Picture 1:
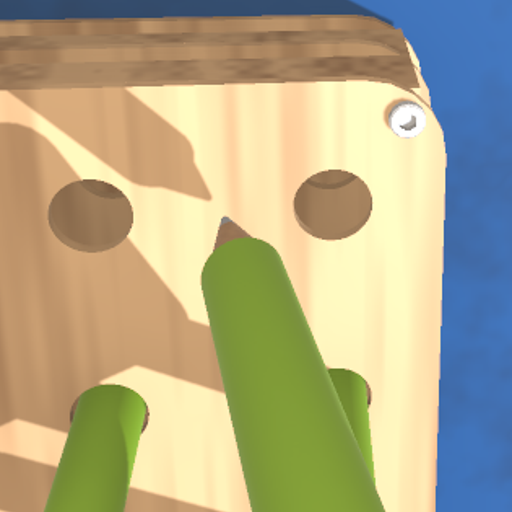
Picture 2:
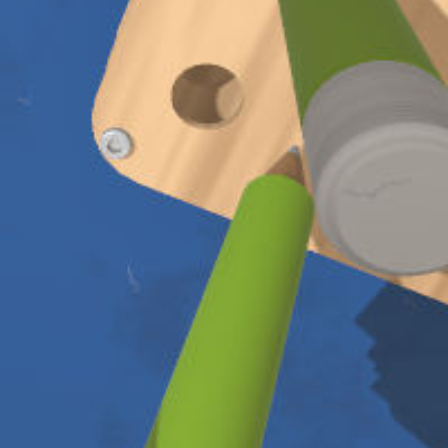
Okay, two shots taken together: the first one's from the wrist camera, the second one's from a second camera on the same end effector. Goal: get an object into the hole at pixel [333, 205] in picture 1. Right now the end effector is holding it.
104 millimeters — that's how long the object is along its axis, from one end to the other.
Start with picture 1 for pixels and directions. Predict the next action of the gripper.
Swing the object's back end 11.0° to the left and 5.7° away from the viewer, pivoting on its leading end. Move the object 14.2 mm to the right. Then push it straight in.
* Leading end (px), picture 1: (224, 219)
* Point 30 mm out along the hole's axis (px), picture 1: (342, 340)
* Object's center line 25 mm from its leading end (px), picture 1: (254, 312)
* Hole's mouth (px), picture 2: (207, 97)
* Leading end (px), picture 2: (295, 147)
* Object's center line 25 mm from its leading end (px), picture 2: (265, 245)
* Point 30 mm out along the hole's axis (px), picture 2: (202, 206)
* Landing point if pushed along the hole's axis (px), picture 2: (293, 135)
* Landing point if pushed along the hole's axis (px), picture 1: (226, 205)
